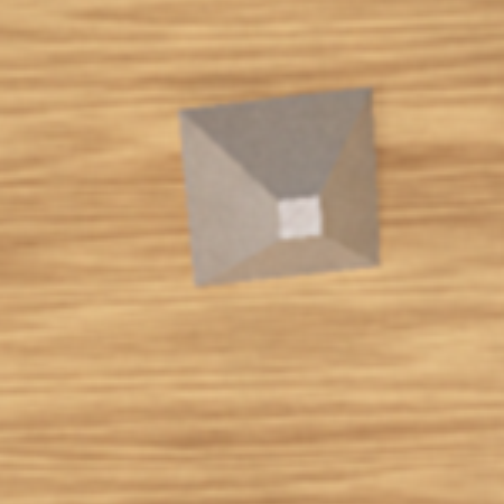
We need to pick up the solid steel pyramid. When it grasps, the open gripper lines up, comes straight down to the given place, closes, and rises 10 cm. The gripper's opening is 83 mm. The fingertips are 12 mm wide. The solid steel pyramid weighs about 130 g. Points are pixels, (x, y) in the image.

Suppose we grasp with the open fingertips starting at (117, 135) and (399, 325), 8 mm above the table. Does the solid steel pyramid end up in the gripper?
No.
